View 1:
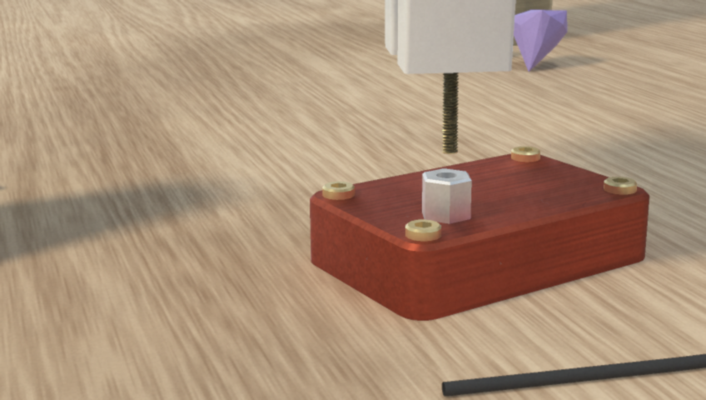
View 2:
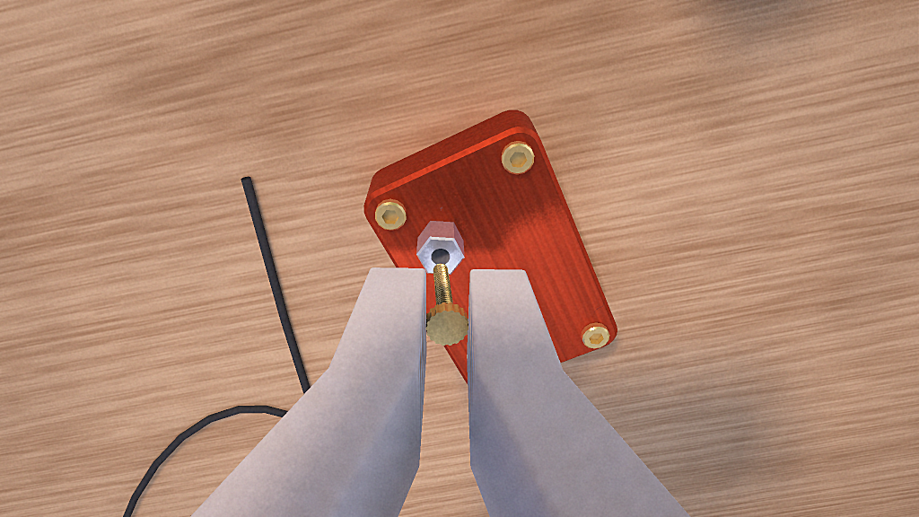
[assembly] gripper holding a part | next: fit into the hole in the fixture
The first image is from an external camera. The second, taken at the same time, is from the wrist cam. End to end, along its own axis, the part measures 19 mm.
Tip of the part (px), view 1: (449, 152)
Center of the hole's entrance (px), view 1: (446, 175)
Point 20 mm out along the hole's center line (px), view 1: (448, 67)
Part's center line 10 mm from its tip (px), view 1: (450, 98)
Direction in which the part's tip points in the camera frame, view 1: [0.01, 0.97, 0.24]
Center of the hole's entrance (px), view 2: (440, 256)
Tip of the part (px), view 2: (440, 269)
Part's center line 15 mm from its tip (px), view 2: (445, 313)
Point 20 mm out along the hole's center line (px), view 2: (440, 313)
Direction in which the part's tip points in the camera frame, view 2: [-0.09, -0.49, 0.87]
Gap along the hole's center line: 4.3 mm
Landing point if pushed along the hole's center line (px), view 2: (440, 259)
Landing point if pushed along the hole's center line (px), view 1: (449, 175)
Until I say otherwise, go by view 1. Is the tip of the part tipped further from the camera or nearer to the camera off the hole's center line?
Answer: Nearer
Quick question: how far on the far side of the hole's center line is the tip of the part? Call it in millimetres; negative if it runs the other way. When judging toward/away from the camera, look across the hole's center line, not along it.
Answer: 0.1
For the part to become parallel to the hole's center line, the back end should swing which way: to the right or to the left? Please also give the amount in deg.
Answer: Right, 1°
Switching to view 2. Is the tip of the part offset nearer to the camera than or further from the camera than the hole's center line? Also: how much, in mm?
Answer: Further, 0.5 mm
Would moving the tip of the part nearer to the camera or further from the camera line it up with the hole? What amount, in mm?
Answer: Nearer, 0.5 mm
